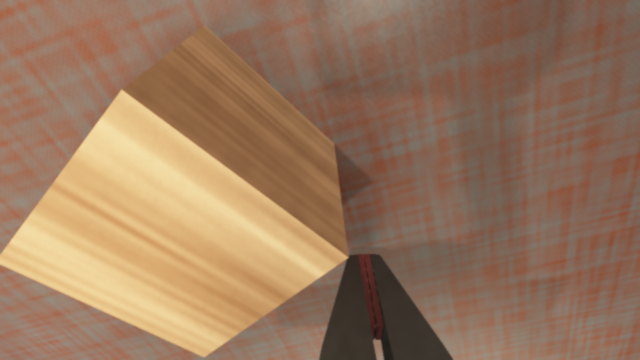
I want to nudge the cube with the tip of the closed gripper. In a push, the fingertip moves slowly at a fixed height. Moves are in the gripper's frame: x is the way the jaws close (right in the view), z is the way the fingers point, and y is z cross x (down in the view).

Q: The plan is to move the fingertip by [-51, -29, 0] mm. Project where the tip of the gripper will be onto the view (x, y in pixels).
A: [209, 200]

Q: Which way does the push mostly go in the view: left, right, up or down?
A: left

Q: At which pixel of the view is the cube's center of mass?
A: [204, 188]

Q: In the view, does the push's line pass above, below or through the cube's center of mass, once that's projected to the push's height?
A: Below it

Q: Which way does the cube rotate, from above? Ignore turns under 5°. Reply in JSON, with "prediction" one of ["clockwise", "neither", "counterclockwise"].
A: {"prediction": "clockwise"}
